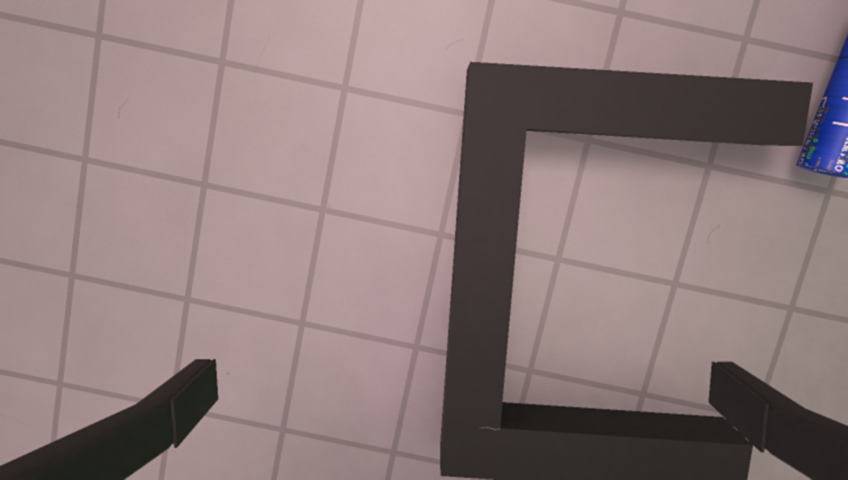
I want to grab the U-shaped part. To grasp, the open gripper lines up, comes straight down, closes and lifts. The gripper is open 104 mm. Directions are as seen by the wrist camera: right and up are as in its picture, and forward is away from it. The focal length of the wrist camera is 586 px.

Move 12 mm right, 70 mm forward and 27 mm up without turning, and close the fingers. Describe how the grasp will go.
It's held firmly, and lifts cleanly.

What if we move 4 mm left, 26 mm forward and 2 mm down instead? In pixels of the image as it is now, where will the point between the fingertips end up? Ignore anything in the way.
[438, 366]

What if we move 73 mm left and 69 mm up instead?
[114, 56]

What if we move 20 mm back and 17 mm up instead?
[468, 312]

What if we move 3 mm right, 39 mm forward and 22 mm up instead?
[462, 266]
